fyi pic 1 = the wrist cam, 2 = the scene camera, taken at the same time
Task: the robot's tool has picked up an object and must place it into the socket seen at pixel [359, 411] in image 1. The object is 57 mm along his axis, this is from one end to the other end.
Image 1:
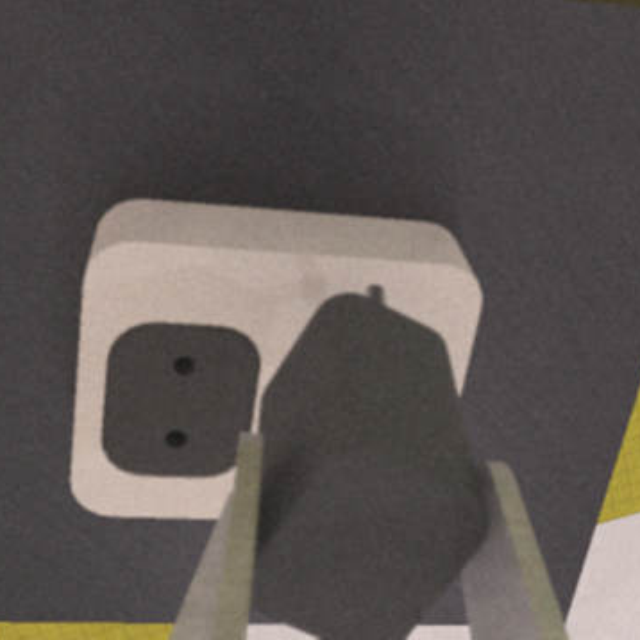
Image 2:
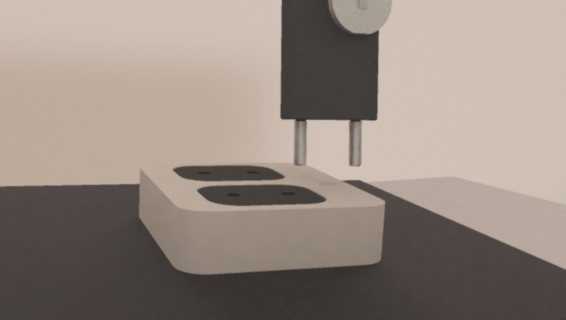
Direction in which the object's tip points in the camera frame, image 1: [0.00, -0.33, 0.94]

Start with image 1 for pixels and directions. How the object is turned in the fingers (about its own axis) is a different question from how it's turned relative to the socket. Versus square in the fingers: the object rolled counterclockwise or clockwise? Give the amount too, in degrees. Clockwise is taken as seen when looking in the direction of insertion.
21° clockwise
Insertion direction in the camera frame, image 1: [-0.11, -0.34, 0.93]
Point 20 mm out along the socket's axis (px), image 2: (264, 133)
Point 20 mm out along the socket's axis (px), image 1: (375, 478)
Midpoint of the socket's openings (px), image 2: (261, 194)

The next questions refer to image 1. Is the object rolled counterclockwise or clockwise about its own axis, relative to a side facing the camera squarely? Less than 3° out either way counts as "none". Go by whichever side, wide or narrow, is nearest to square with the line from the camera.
Clockwise
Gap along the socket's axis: 7.9 mm
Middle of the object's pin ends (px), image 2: (327, 165)
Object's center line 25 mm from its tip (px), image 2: (328, 93)

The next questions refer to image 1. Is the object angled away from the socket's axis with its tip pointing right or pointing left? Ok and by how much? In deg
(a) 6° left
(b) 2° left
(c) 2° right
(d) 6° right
d

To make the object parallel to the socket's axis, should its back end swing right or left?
Right

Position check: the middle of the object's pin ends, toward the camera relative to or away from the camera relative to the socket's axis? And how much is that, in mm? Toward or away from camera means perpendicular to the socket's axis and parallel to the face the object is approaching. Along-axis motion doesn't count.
27.2 mm toward

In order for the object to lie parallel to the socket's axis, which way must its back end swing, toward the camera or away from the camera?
Away

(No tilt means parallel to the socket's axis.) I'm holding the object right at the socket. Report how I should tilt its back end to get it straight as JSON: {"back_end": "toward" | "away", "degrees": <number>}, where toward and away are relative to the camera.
{"back_end": "away", "degrees": 2}
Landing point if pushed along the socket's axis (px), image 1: (345, 306)
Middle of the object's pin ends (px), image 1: (350, 328)
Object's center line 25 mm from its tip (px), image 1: (355, 410)
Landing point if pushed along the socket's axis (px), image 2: (326, 188)

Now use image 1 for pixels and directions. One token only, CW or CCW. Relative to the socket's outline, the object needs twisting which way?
CCW

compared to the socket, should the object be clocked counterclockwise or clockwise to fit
counterclockwise
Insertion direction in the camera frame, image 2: [-0.05, 0.99, 0.16]

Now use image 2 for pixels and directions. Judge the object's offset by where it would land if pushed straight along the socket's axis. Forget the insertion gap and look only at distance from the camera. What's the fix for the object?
Move it toward the camera.
